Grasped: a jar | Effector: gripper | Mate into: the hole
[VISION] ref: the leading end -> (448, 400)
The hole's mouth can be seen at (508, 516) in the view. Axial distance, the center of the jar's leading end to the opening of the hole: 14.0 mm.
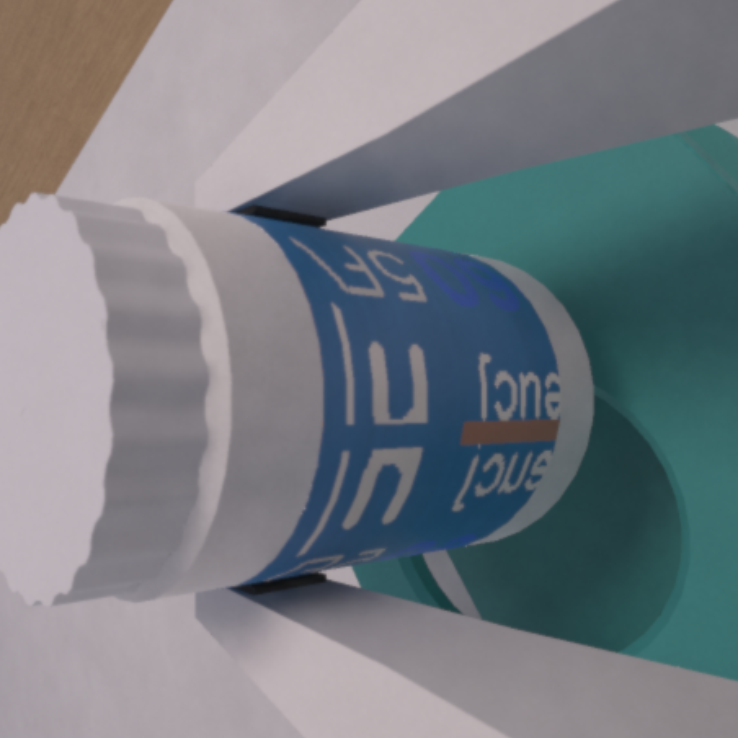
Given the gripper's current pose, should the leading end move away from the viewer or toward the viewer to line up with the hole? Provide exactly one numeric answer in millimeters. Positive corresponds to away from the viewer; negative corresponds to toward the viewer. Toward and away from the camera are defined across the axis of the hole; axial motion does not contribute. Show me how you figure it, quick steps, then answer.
Leading end at (448, 400), hole at (508, 516)
Gap along the axis ≈ 14.0 mm
Pushed straight in, it lands at (490, 400)
Its miss has a component of 3.2 px away from the viewer
Scale that way ≈ 4.39 px/mm
Offset = 3.2 / 4.39 = 0.7 mm
=> -0.7
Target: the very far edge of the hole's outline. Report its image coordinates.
(393, 515)
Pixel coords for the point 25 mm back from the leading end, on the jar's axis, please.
(362, 400)
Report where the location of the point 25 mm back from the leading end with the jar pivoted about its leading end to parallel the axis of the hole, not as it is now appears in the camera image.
(362, 400)
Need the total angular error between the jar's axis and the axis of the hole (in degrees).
0
